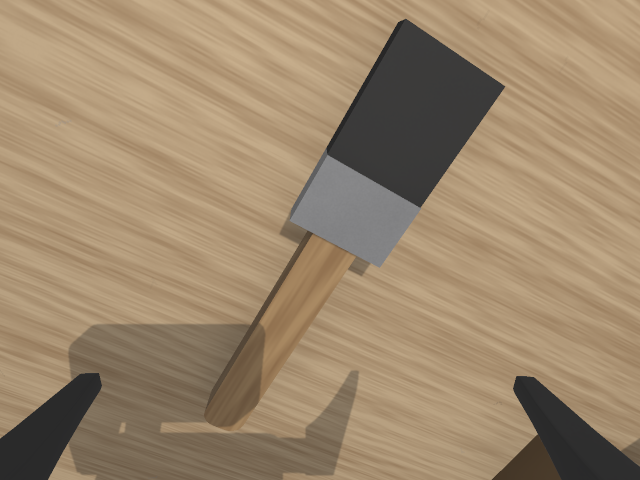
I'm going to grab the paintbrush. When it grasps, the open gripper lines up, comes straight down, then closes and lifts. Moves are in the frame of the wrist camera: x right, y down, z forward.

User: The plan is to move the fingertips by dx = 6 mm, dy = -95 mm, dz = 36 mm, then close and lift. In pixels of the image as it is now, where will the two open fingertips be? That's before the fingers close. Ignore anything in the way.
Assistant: (183, 24) and (477, 31)

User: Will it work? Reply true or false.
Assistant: false

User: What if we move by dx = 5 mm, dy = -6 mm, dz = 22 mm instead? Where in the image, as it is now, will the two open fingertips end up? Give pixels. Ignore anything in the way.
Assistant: (164, 328) and (495, 331)

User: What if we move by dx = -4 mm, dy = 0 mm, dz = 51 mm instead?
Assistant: (168, 328) and (432, 331)

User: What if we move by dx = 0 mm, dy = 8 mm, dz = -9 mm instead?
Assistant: (75, 436) and (535, 438)

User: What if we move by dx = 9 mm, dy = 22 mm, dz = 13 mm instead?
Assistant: (164, 450) and (523, 451)
